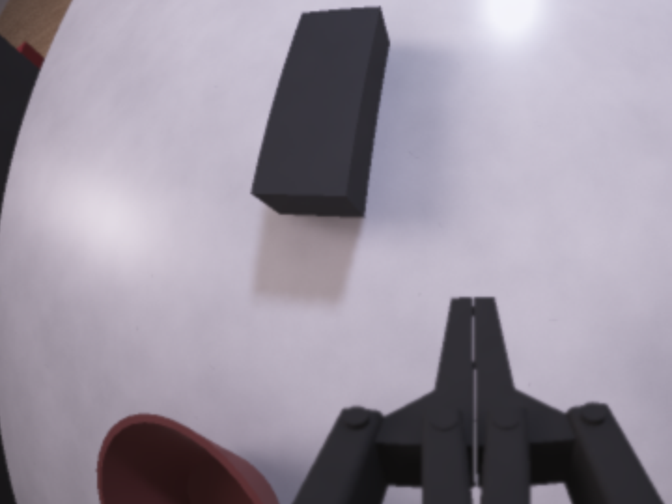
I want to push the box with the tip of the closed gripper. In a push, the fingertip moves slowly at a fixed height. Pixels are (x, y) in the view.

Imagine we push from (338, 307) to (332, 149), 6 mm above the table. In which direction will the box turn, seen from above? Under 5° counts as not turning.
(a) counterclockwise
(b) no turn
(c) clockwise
b
